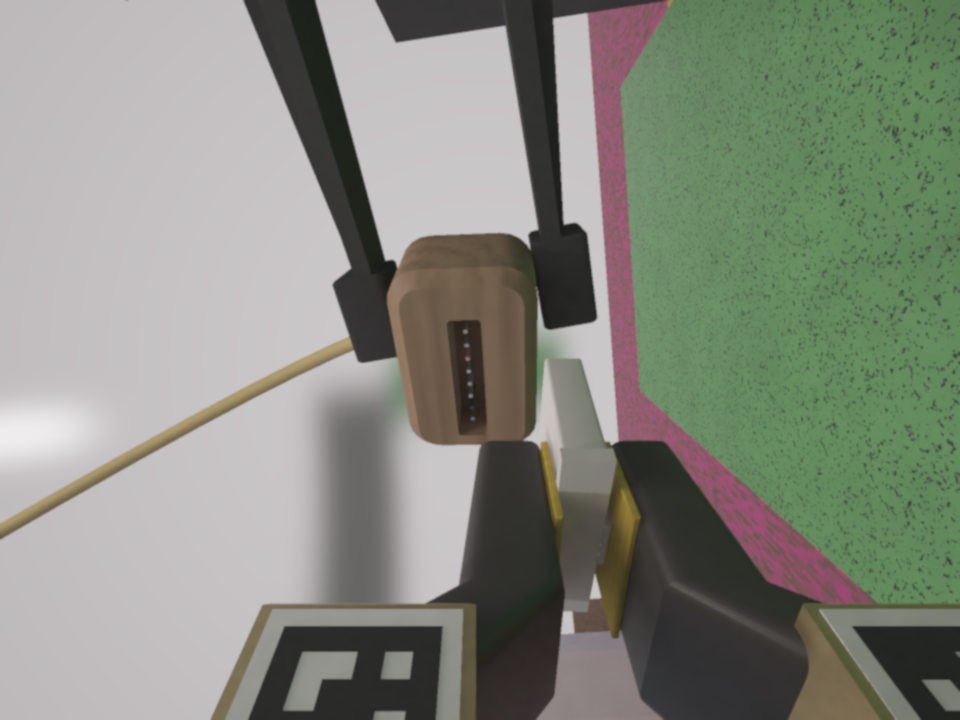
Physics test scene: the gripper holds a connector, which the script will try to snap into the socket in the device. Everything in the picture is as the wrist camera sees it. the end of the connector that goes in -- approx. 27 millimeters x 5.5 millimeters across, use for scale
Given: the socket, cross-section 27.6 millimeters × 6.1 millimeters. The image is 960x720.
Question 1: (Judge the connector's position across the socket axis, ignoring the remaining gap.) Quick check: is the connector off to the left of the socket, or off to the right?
It's off to the right.

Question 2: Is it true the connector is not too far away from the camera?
Yes

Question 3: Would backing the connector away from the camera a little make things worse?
No

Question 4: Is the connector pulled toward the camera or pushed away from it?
pulled

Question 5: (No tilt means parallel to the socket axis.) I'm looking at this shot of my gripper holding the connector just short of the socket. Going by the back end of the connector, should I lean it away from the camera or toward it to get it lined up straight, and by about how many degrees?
Away from the camera, 3°

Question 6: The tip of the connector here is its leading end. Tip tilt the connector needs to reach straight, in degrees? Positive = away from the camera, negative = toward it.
-3°

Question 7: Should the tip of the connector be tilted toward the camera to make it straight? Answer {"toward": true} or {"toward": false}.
{"toward": true}

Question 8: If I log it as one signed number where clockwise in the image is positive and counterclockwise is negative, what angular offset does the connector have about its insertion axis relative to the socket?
3°

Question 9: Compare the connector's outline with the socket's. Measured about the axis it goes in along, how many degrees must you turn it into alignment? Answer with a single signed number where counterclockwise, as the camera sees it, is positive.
+3 degrees
